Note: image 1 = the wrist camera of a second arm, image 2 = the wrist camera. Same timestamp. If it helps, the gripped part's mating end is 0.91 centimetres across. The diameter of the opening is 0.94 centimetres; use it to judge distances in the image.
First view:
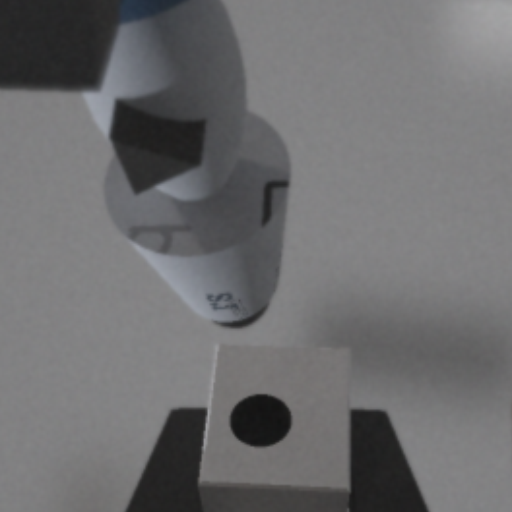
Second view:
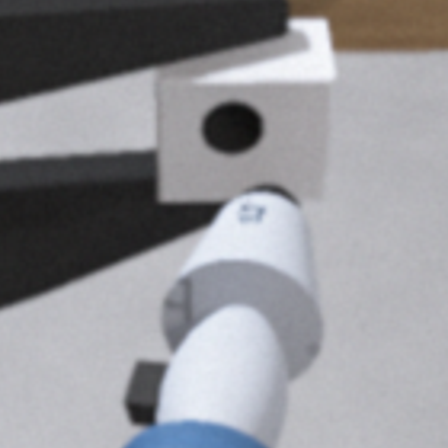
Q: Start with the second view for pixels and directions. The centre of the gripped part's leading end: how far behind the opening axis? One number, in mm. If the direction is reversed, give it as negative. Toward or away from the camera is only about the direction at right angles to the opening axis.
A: -2.3
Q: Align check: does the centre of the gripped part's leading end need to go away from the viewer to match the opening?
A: Yes
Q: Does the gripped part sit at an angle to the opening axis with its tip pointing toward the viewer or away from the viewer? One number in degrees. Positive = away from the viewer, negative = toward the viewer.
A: 7
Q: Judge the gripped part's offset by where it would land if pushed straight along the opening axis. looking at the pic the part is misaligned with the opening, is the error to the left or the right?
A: to the right
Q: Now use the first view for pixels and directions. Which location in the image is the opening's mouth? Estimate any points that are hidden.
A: [260, 420]
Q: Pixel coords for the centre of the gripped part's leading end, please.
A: [239, 306]
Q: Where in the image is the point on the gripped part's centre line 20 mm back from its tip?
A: [211, 220]
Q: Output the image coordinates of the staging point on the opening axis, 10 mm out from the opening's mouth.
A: [259, 383]
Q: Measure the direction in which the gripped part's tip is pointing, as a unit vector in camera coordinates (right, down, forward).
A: [0.11, 0.44, 0.89]
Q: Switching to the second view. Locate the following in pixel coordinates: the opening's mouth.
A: [232, 128]
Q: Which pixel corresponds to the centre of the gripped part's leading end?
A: [270, 205]
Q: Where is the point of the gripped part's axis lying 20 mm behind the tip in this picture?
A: [250, 289]
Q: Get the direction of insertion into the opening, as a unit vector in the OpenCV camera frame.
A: [-0.01, -0.71, 0.70]
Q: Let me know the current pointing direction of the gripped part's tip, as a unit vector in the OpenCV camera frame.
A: [0.18, -0.63, 0.76]
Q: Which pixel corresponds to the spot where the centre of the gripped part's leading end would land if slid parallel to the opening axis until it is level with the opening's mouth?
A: [261, 112]
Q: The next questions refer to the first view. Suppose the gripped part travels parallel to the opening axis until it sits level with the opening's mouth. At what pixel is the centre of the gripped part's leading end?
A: [245, 396]
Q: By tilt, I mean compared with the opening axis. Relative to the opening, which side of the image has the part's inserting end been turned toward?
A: Right
